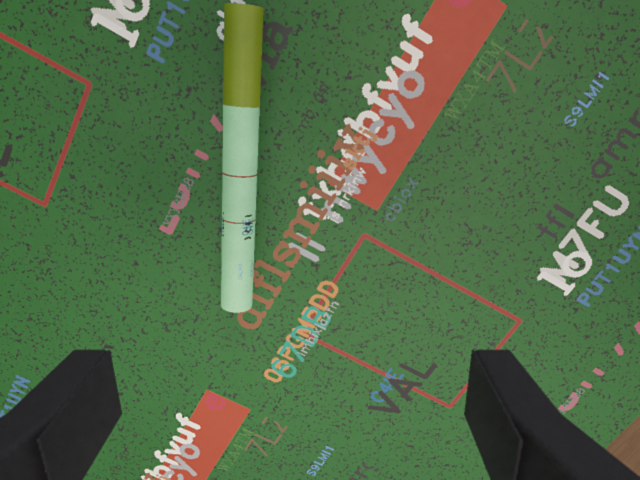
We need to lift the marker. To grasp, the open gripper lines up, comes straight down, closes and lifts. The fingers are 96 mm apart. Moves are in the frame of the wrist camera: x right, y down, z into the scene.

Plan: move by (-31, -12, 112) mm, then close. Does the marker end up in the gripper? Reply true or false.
true

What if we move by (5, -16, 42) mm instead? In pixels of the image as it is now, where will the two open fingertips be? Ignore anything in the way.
(181, 304) and (444, 303)

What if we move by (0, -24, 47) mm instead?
(171, 281) and (427, 280)
